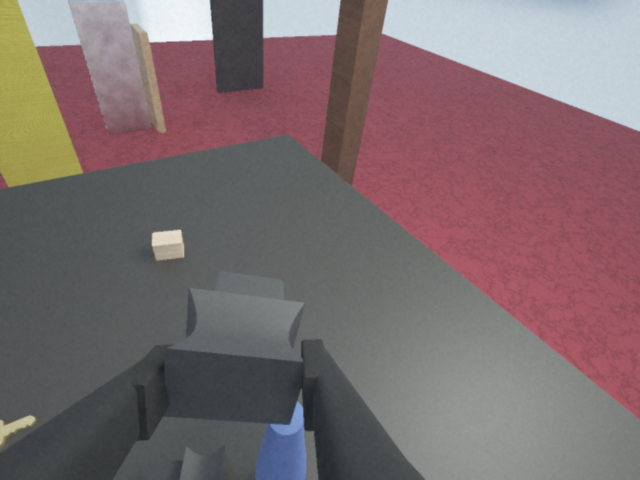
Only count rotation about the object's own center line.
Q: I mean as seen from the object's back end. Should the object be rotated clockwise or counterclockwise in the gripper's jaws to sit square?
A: counterclockwise

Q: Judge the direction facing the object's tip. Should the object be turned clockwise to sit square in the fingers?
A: yes

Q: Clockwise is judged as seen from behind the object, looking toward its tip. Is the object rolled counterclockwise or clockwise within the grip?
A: clockwise
